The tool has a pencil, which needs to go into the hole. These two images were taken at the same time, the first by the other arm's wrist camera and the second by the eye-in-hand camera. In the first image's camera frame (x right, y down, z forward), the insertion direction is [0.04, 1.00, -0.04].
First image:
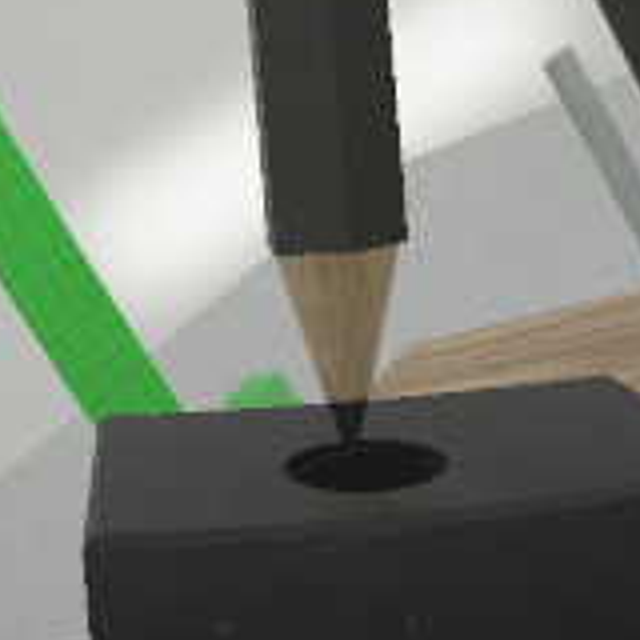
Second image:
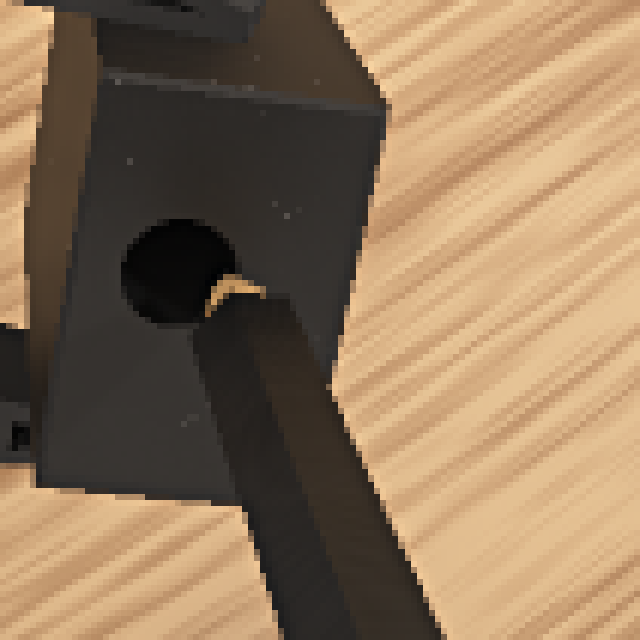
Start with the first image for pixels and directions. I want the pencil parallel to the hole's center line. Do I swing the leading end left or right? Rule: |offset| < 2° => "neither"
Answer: left
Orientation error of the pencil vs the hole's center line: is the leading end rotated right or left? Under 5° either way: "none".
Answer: none
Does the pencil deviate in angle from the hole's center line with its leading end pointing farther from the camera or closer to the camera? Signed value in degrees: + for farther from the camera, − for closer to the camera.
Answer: 0
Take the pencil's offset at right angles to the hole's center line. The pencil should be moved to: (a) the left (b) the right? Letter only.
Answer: b
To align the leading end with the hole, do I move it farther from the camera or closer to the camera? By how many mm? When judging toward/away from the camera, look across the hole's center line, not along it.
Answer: closer, 3.9 mm
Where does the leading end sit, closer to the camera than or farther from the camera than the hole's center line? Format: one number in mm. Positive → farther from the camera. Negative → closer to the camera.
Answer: 3.9
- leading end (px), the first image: [350, 443]
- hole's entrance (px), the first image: [365, 464]
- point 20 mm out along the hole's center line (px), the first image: [356, 149]
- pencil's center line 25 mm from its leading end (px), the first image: [321, 66]
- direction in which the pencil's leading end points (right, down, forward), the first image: [0.08, 1.00, -0.06]
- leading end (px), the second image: [225, 277]
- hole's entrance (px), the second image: [179, 274]
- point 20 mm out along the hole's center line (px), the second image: [204, 383]
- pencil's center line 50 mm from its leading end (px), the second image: [342, 586]
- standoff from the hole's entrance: 0.2 mm
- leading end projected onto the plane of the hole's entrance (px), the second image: [224, 277]
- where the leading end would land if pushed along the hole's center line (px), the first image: [350, 446]
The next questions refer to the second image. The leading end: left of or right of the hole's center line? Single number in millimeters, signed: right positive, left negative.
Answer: 3.7
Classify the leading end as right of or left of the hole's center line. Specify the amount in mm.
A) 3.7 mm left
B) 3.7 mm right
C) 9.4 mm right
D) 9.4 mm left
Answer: B
